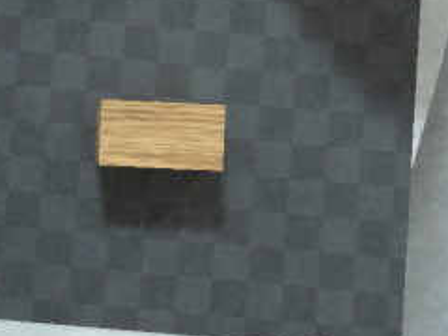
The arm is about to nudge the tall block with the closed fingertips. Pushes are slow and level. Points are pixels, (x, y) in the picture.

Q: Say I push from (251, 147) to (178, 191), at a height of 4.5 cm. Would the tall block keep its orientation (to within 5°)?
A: No
